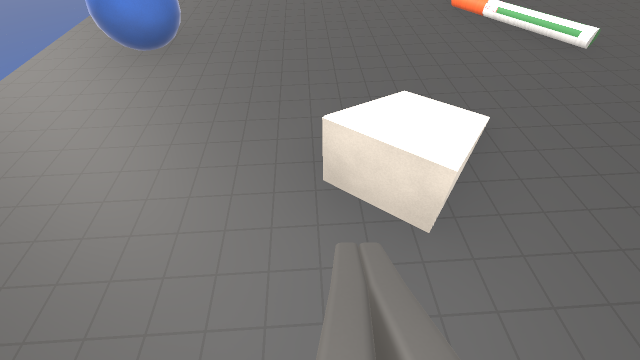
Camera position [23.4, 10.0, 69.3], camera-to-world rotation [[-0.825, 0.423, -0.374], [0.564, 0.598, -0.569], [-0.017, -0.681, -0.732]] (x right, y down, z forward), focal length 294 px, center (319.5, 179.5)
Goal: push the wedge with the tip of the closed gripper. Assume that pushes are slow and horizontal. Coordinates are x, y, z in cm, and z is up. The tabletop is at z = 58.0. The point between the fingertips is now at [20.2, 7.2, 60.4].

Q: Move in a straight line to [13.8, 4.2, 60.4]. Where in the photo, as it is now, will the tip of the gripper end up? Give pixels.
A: [423, 147]

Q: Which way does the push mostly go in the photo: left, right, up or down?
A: up

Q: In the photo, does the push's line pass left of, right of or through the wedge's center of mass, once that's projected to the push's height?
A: Right of it

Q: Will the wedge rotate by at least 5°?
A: Yes.

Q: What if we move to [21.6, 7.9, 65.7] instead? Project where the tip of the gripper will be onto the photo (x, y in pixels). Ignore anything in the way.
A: [342, 207]

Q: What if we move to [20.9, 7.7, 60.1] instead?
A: [349, 302]

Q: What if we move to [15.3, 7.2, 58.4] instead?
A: [443, 234]
